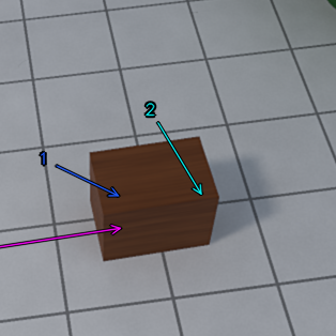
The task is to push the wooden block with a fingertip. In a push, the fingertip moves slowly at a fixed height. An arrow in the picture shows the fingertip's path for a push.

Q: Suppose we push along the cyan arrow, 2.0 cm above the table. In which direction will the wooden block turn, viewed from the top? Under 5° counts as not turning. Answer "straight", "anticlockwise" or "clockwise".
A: clockwise
